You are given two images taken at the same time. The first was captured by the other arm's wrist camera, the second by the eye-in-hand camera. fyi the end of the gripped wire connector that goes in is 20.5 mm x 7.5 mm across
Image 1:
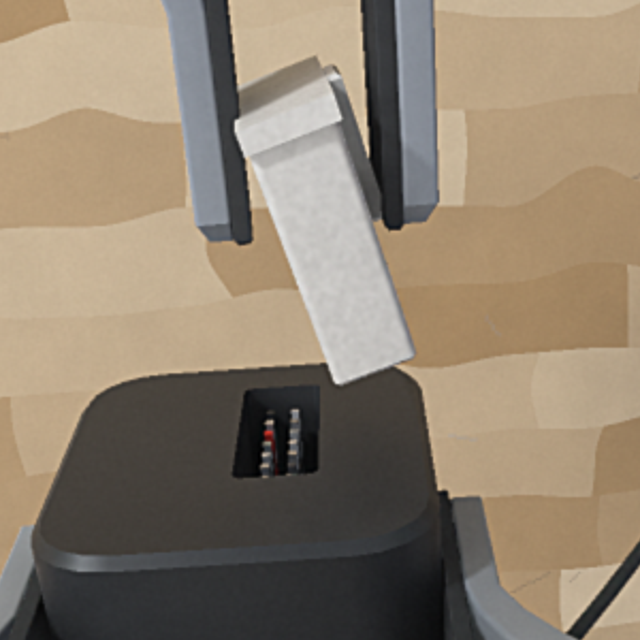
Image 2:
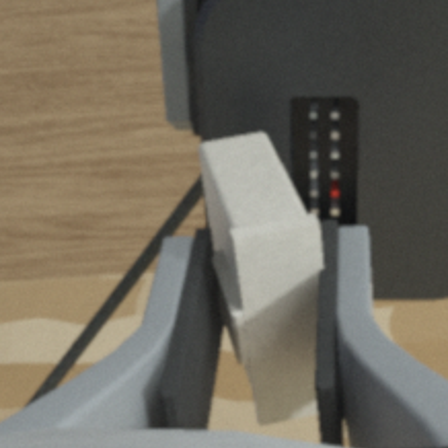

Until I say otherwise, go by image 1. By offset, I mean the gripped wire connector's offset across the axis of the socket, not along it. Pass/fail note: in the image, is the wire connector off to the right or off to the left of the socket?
Off to the right

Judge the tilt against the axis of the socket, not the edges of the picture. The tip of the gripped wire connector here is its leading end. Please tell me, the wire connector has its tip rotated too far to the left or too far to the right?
Too far to the right.

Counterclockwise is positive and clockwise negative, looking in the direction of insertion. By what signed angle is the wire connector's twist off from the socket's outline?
+4°

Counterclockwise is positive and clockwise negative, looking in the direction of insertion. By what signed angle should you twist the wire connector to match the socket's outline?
-4°
